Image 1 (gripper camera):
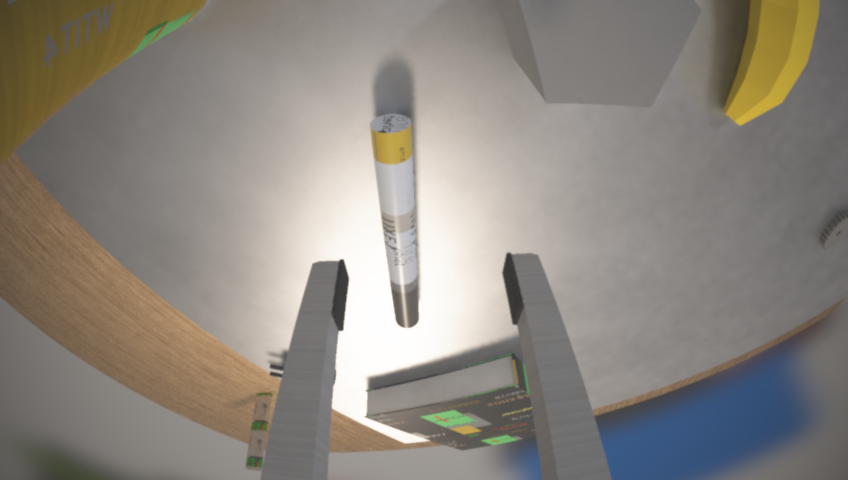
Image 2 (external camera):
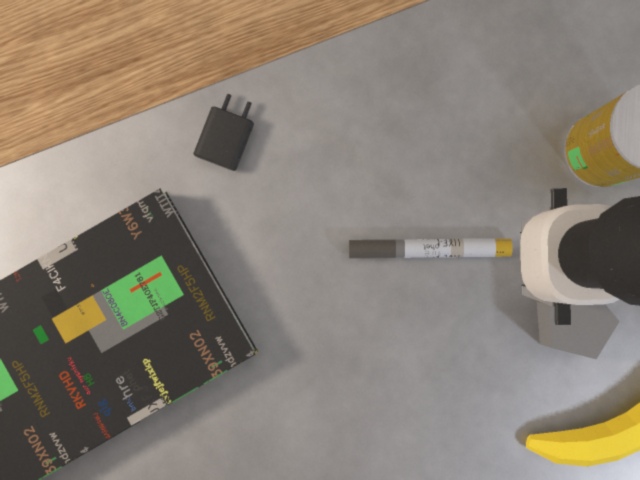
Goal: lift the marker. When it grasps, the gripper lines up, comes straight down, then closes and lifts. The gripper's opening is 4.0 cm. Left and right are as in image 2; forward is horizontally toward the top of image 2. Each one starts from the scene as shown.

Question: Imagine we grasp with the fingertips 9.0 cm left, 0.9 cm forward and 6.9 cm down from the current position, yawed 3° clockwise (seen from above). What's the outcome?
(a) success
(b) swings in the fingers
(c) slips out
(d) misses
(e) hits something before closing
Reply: a

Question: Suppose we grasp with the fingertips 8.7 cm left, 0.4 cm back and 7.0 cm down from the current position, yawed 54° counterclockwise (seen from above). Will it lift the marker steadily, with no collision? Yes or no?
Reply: No

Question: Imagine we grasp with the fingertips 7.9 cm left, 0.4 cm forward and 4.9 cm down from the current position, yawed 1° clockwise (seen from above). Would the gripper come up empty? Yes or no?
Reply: Yes

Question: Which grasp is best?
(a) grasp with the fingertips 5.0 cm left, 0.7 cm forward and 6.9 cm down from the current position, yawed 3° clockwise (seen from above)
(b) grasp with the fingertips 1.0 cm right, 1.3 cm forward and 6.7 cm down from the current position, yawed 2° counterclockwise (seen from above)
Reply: (a)

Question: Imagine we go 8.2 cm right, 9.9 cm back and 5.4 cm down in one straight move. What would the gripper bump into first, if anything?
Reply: The pentagonal plastic block

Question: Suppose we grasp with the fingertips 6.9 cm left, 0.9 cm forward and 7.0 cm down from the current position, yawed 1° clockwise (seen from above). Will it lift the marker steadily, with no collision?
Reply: Yes

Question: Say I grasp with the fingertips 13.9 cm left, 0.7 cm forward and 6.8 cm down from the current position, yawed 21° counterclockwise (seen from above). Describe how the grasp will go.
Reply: It slips out as the fingers close.

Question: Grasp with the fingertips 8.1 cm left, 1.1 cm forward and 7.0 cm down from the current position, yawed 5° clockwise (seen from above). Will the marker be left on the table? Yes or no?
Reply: No

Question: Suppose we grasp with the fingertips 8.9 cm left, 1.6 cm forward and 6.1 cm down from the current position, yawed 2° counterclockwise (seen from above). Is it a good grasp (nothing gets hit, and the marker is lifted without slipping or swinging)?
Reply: No

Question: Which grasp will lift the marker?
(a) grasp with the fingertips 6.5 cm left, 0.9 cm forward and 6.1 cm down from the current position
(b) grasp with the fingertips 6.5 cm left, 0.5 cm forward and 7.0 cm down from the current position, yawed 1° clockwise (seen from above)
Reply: (b)
